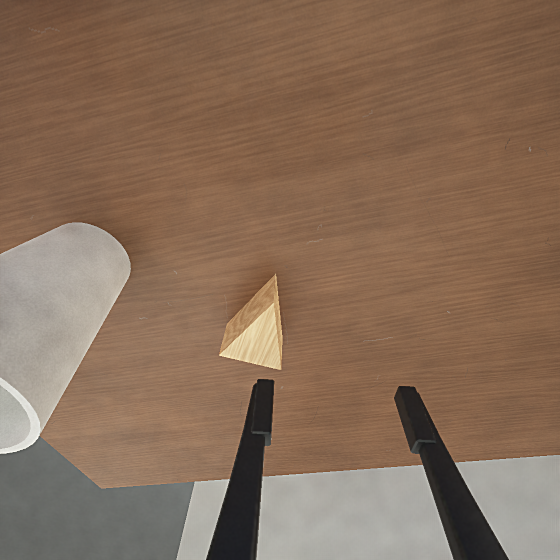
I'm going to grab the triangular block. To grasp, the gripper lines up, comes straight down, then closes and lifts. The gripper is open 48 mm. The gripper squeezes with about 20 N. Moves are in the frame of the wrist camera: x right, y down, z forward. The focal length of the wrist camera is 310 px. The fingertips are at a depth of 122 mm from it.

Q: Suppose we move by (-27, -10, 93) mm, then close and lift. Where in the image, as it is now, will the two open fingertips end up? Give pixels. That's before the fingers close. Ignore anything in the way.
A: (237, 325) and (306, 328)

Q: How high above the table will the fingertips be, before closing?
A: 9 mm

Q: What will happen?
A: A finger hits the triangular block on the way in.

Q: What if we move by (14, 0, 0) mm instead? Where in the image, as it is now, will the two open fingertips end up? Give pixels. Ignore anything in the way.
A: (308, 385) and (430, 391)

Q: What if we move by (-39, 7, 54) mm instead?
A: (207, 366) and (291, 370)
